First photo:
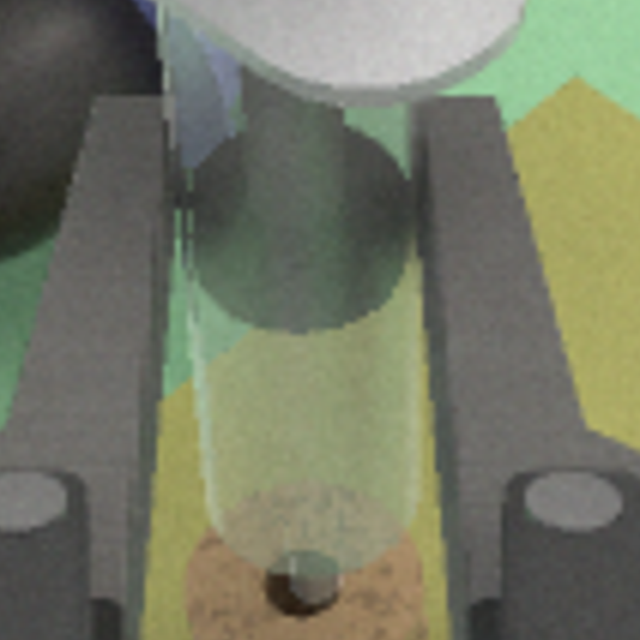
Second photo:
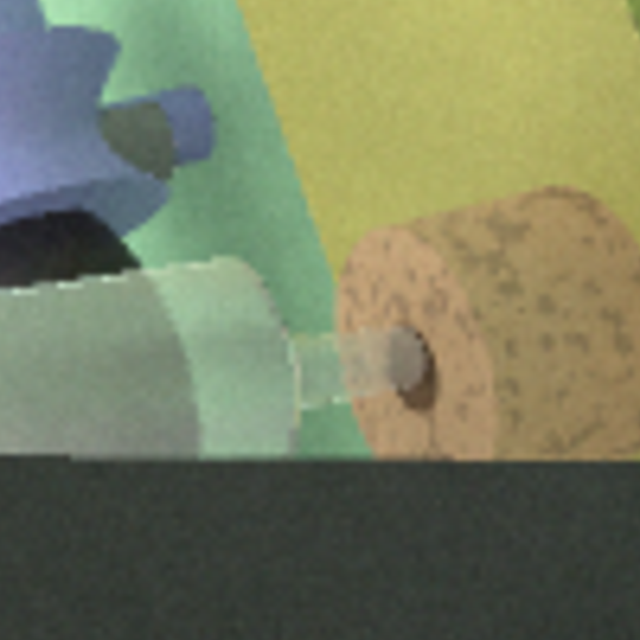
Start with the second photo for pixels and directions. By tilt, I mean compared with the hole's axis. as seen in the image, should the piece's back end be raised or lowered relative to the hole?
it should be lowered.
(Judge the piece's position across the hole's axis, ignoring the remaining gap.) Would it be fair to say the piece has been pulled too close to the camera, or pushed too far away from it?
pulled
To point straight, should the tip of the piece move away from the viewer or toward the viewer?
away
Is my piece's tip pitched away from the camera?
No.
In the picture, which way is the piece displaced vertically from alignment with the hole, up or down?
Up
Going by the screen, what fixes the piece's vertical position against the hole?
Bring it lower
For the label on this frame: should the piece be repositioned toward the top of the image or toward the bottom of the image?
Bottom
